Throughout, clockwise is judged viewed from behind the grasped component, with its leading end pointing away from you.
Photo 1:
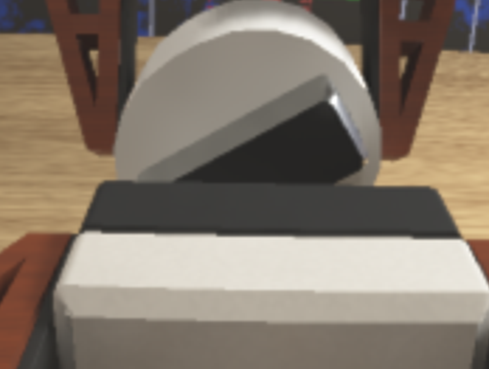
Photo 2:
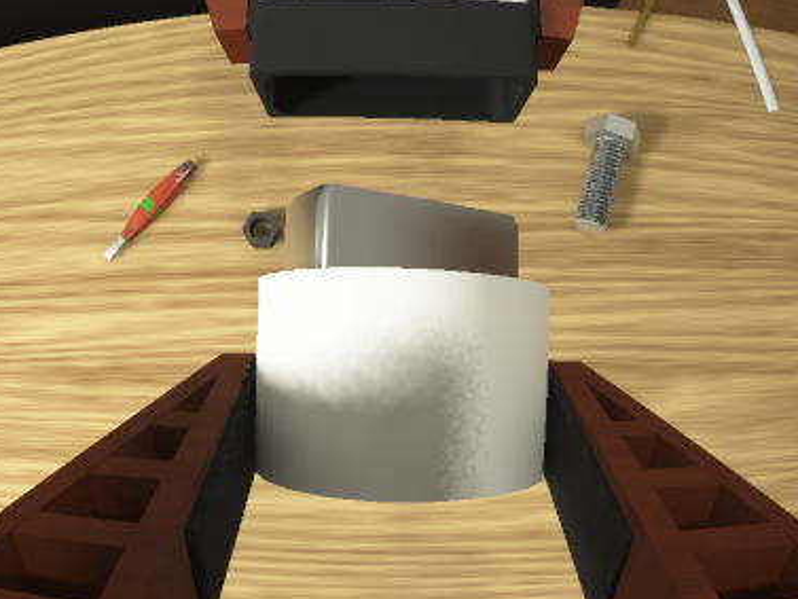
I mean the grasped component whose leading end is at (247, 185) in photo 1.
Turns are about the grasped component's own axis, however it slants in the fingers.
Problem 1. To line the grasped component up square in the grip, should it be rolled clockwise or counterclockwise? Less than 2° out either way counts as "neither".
Counterclockwise
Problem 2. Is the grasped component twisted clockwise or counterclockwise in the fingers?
Clockwise
